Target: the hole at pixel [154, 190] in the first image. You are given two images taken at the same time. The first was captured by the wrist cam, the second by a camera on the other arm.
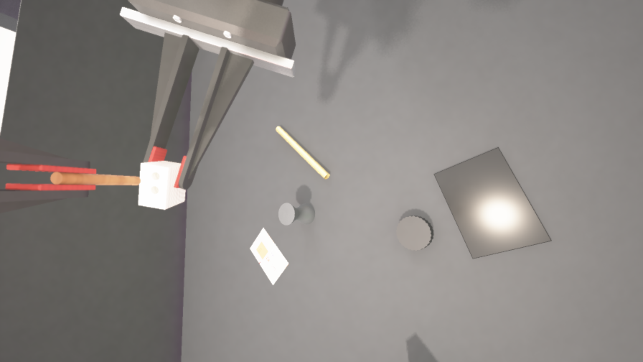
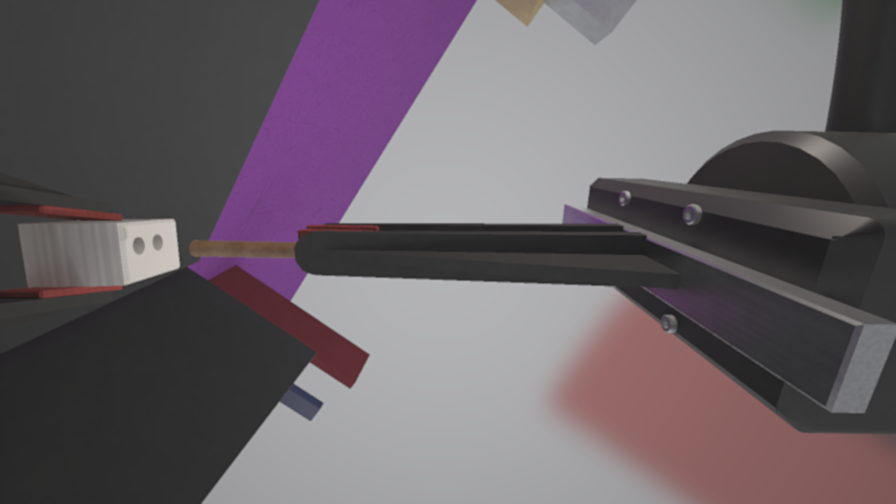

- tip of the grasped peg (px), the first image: (136, 180)
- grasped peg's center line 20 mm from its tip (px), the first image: (107, 179)
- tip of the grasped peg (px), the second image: (195, 248)
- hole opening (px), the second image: (157, 242)
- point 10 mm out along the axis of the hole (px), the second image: (192, 241)
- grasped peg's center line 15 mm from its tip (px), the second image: (243, 249)
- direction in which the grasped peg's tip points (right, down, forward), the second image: [-1.00, -0.02, -0.01]
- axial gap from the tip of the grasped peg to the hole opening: 14.5 mm
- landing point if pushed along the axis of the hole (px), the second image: (141, 249)
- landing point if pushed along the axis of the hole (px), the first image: (153, 177)

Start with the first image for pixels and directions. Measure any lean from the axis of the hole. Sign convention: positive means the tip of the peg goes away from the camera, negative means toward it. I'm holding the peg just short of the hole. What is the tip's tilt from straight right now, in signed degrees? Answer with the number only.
3

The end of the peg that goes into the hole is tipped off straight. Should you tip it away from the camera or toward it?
toward

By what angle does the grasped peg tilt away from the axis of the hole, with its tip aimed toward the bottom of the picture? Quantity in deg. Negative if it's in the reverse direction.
10

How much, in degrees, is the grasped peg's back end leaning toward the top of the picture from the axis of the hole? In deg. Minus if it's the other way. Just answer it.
10

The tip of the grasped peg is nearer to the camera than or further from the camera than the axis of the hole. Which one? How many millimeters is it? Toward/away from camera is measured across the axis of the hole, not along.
2.1 mm nearer

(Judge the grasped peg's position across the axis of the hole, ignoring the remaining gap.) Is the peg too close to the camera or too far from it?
Too close
